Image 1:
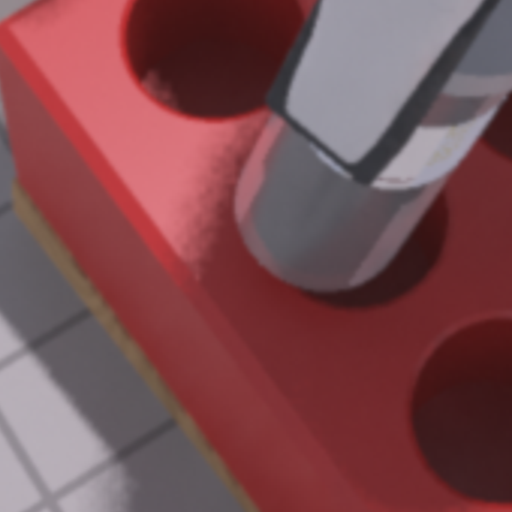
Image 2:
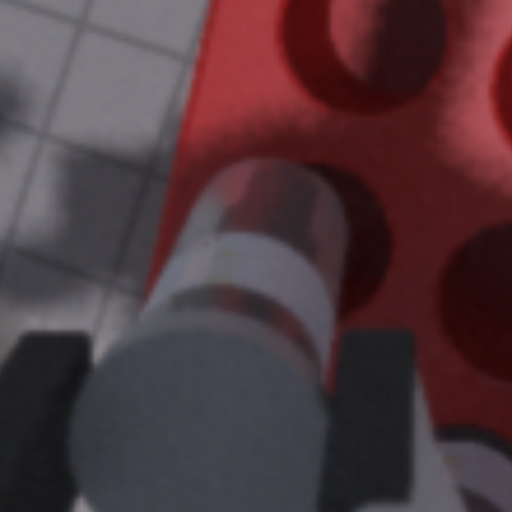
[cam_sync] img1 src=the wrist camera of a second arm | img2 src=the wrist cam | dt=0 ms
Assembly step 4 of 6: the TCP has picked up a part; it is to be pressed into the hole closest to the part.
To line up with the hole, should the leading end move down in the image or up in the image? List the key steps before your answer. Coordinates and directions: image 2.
Leading end at (269, 231), hole at (310, 244)
Gap along the axis ≈ 6.5 mm
Pushed straight in, it lands at (281, 222)
Its miss has a component of 20.8 px up in the image
Scale that way ≈ 7.06 px/mm
Offset = 20.8 / 7.06 = 2.9 mm
Final answer: Down

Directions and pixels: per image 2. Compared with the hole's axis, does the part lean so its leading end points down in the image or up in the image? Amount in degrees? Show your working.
Leading end at (269, 231)
50 mm back along its center line: (225, 371)
If it were straight, that would be at (151, 320)
The difference has a component of 50.7 px down in the image
At about 9.14 px/mm, that's 50.7 / 9.14 = 5.5 mm
Its rear end leans asin(5.5 / 50) = 6° that way, so its leading end points up in the image
Final answer: 6° up

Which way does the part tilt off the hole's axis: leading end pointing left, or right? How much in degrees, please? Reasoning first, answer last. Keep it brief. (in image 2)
Leading end at (269, 231)
50 mm back along its center line: (225, 371)
If it were straight, that would be at (151, 320)
The difference has a component of 69.4 px right
At about 9.0 px/mm, that's 69.4 / 9.0 = 7.7 mm
Its rear end leans asin(7.7 / 50) = 9° that way, so its leading end points left
Final answer: 9° left
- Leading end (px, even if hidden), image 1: (319, 210)
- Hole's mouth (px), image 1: (357, 215)
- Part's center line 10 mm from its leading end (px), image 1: (338, 180)
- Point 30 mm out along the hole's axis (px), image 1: (369, 134)
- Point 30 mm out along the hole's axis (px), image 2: (254, 292)
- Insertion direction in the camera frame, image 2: [0.16, -0.27, 0.95]
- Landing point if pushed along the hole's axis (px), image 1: (317, 226)
